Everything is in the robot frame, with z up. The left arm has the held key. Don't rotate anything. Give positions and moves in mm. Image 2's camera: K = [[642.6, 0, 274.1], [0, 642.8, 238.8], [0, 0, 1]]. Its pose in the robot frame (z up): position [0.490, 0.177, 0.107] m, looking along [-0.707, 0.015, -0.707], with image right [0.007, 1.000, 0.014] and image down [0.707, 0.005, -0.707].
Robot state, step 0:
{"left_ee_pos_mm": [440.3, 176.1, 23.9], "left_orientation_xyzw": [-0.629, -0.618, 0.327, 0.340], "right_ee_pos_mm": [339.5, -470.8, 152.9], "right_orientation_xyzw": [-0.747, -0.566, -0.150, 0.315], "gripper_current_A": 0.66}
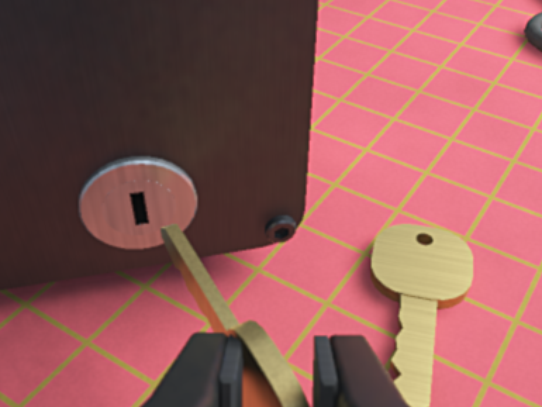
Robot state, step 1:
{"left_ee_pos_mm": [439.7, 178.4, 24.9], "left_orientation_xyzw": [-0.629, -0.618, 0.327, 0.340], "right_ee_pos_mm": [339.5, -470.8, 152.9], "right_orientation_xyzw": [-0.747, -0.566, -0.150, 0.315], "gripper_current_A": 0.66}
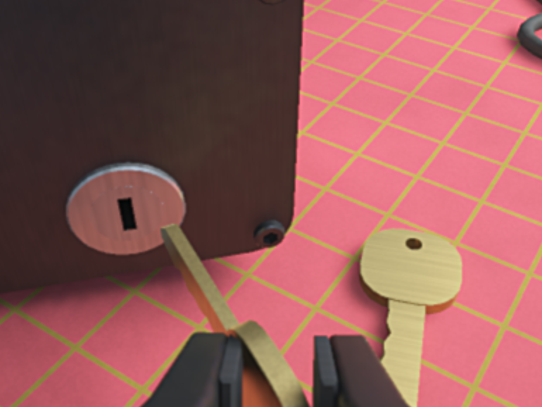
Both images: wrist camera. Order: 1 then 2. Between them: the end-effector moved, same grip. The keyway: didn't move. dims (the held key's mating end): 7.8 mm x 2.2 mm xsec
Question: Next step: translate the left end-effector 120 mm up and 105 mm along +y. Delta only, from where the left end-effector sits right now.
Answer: [0.0, 105.0, 120.0]
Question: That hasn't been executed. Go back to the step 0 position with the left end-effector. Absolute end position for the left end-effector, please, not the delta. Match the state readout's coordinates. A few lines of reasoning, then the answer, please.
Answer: Now at [439.7, 178.4, 24.9]
Move by [0.6, -2.3, -1.0]
x: 439.7 + 0.6 = 440.3
y: 178.4 - 2.3 = 176.1
z: 24.9 - 1.0 = 23.9
Answer: [440.3, 176.1, 23.9]
